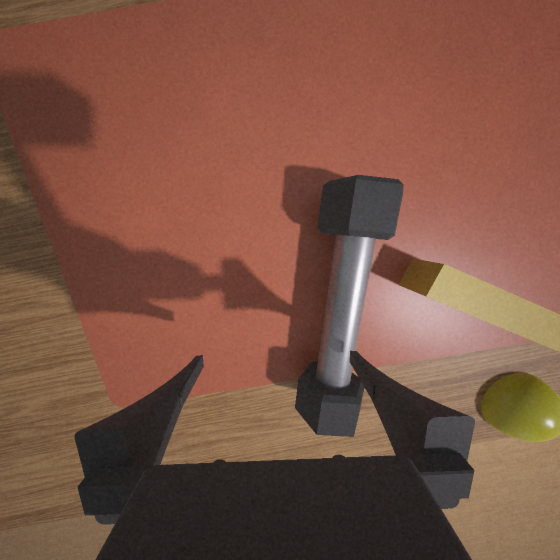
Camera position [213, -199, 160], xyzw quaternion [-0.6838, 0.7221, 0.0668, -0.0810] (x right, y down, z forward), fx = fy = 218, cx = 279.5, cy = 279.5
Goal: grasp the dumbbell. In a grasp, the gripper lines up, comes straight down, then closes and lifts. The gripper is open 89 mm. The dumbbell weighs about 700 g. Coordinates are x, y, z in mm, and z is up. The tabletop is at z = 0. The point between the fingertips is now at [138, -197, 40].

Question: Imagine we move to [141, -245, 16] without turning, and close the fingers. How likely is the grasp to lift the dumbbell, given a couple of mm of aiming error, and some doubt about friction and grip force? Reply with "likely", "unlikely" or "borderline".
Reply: likely

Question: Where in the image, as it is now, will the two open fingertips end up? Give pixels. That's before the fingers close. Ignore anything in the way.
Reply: [282, 333] and [405, 329]
